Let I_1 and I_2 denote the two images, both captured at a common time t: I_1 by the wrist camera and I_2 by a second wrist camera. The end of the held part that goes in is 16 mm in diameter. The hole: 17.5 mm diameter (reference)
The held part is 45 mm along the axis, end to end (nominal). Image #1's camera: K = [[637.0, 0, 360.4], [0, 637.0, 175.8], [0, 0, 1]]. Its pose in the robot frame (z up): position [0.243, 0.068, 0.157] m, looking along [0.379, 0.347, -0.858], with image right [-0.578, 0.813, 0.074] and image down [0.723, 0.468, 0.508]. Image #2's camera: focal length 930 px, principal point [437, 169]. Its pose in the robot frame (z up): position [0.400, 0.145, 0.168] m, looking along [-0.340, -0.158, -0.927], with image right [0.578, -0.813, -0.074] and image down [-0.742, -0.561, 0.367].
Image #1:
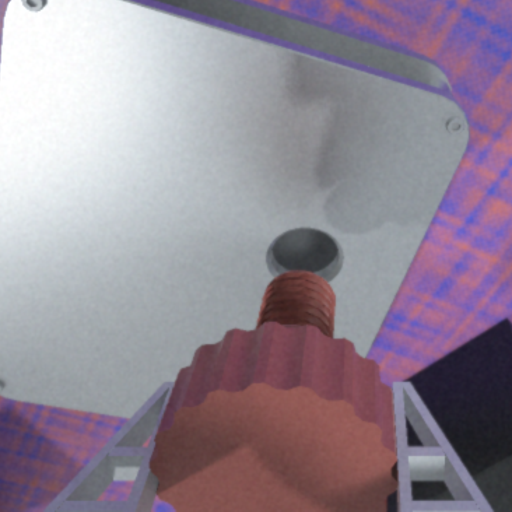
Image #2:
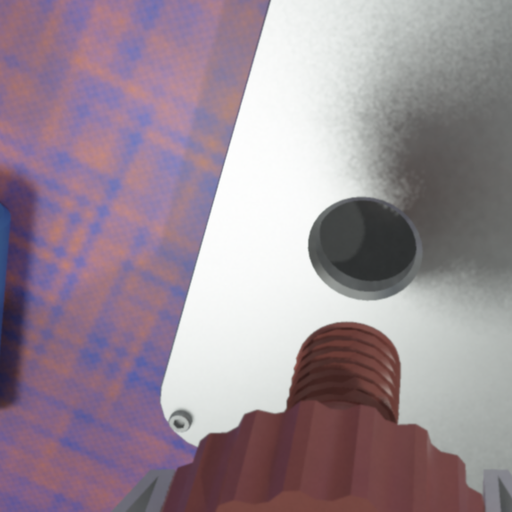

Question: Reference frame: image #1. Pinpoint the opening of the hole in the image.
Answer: [305, 259]

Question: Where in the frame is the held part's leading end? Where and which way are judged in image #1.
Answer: [299, 298]

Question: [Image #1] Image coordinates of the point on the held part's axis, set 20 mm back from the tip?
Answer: [290, 363]

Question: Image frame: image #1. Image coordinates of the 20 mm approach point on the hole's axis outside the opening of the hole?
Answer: [304, 313]

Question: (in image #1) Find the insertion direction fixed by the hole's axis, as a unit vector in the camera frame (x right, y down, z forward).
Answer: [-0.07, -0.51, 0.86]

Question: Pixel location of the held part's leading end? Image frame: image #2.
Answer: [349, 361]

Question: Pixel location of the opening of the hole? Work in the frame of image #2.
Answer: [364, 249]

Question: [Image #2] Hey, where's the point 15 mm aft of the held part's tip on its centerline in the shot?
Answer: [339, 430]

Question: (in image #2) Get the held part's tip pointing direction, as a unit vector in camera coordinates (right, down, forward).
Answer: [0.00, -0.44, 0.90]

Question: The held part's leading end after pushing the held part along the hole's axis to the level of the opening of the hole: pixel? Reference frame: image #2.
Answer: [370, 287]

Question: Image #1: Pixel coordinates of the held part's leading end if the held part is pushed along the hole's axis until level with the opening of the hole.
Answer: [300, 236]

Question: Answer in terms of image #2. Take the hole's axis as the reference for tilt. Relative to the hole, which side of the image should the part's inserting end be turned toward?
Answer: Right

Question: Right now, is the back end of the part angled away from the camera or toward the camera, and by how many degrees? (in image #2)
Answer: Away from the camera, 3 degrees

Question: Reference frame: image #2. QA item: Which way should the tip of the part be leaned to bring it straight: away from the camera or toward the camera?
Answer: The tip should be leaned 3° away from the camera.

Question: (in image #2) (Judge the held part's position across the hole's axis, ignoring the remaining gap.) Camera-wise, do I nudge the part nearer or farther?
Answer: nearer

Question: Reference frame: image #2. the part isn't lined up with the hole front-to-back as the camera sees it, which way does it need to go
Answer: forward, toward the camera

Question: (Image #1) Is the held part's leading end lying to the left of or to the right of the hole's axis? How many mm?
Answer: 1.2 mm left

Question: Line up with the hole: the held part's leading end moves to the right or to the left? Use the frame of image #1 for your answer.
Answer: Right

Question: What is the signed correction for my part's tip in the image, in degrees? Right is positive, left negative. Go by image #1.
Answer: -4°

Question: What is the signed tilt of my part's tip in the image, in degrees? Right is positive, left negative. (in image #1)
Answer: 4°

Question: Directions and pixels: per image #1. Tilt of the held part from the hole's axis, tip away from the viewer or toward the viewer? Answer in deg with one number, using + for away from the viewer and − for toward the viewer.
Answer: 4
